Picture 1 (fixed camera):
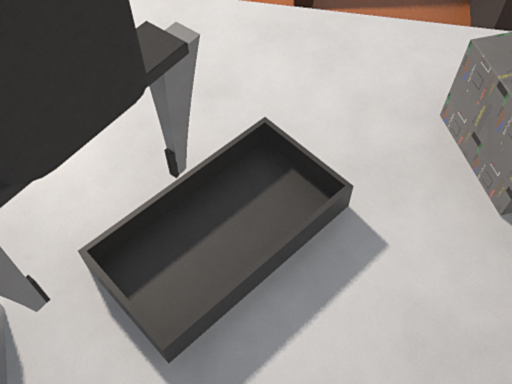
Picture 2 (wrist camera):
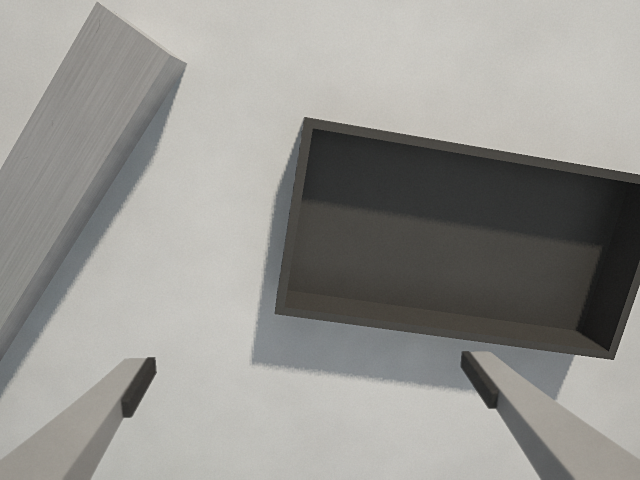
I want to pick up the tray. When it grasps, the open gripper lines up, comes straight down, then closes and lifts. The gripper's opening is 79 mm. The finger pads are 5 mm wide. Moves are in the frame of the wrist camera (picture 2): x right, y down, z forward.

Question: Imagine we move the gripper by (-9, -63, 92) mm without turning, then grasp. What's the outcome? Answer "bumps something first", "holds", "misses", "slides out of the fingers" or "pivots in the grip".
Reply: holds
